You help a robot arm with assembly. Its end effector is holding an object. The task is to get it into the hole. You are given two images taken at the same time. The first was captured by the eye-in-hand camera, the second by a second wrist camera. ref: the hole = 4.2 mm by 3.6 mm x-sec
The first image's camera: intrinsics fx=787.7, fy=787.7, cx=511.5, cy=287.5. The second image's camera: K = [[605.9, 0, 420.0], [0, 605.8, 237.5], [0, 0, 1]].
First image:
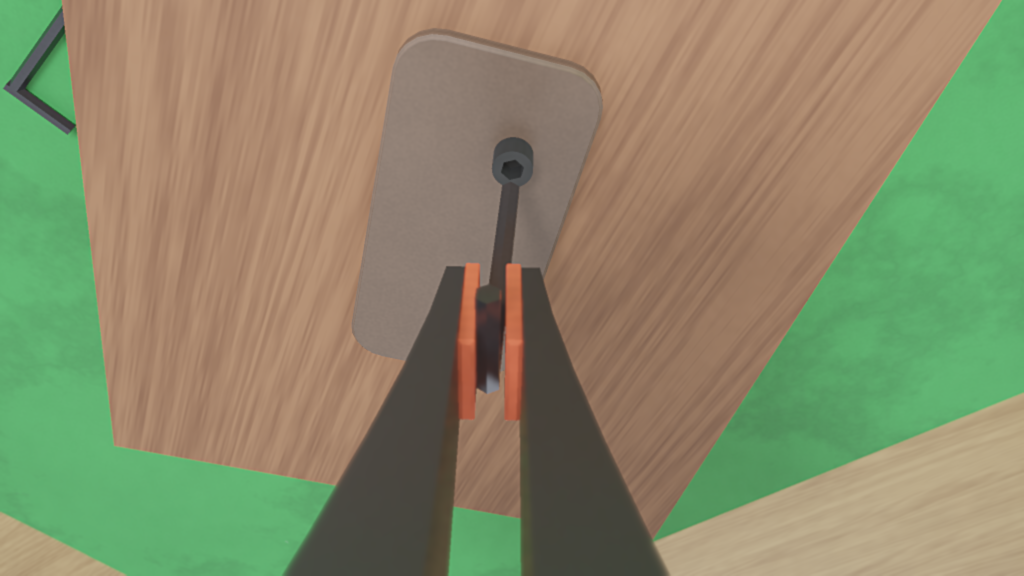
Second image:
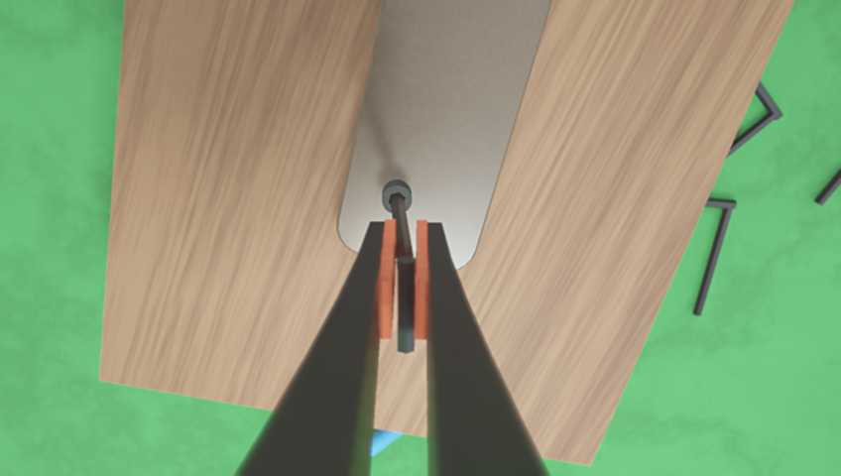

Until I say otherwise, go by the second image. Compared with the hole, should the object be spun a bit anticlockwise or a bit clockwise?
clockwise
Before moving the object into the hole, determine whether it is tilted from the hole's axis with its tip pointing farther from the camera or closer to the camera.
farther
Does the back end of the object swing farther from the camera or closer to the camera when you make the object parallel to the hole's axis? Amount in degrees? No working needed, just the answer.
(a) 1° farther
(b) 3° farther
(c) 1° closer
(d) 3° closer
b
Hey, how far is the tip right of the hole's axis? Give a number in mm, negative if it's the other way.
0
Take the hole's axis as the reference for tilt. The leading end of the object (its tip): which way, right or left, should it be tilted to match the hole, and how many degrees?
Right, 2°
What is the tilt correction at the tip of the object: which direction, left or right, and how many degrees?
Right, 2°
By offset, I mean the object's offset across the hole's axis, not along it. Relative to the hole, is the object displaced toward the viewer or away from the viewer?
Toward the viewer
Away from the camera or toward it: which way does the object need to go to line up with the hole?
away
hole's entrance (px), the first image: (512, 169)
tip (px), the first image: (510, 189)
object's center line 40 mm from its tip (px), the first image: (488, 370)
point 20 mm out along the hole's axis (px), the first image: (507, 238)
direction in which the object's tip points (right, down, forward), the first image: [0.07, -0.67, 0.73]
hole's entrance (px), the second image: (396, 200)
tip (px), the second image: (397, 203)
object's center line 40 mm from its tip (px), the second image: (406, 267)
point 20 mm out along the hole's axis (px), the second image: (397, 230)
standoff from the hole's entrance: 5 mm
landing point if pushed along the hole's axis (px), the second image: (397, 196)
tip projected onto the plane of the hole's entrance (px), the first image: (511, 174)
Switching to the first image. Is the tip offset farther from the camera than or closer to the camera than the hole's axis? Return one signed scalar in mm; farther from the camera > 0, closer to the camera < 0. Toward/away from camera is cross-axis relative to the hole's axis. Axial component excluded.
1
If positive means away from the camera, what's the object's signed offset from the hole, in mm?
+1 mm
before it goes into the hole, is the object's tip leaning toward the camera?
yes
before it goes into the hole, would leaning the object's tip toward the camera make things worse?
yes
